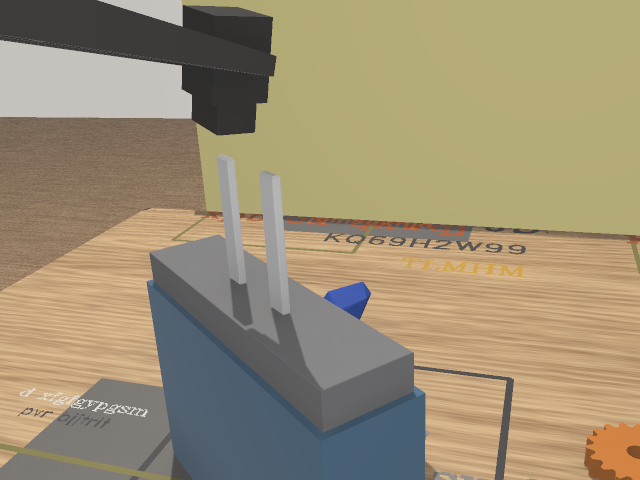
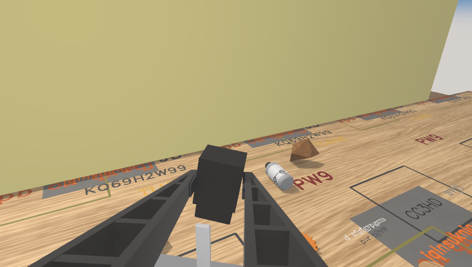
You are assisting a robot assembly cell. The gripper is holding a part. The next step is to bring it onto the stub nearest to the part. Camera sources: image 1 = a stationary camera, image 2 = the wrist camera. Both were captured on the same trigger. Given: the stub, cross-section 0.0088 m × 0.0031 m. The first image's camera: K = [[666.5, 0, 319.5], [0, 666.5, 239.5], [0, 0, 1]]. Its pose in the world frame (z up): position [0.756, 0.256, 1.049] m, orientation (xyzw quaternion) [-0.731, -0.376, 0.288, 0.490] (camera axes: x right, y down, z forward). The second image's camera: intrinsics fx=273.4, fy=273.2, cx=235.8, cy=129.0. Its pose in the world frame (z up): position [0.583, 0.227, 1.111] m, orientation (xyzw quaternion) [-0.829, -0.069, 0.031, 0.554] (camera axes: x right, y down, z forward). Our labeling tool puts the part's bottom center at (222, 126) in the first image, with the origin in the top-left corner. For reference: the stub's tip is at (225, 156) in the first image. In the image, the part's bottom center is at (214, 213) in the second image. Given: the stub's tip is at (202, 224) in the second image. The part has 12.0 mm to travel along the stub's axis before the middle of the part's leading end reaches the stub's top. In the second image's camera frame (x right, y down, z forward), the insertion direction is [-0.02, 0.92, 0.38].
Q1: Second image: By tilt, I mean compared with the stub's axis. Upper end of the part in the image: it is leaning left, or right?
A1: right

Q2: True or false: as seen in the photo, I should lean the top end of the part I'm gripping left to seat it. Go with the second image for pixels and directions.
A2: True

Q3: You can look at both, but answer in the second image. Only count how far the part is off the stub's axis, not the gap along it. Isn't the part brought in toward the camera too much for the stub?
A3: Yes

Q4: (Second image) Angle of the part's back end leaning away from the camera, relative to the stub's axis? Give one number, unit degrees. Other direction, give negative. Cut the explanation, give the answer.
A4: 3

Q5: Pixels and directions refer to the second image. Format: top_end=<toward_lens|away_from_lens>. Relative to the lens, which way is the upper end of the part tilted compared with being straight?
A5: top_end=away_from_lens

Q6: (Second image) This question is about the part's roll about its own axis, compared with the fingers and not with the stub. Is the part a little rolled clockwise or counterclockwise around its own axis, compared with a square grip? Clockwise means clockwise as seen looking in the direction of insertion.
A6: clockwise

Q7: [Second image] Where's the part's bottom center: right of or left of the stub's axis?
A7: right

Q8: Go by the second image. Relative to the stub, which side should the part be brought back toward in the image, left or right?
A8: Left
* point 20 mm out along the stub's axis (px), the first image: (218, 98)
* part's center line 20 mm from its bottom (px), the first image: (225, 64)
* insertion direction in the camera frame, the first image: [0.05, 0.93, 0.35]
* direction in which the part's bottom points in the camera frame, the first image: [-0.10, 0.91, 0.41]
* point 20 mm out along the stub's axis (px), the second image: (202, 196)
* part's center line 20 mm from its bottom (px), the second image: (219, 182)
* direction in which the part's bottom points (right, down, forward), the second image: [-0.17, 0.93, 0.32]
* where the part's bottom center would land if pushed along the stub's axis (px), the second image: (214, 230)
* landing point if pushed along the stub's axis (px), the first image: (226, 161)
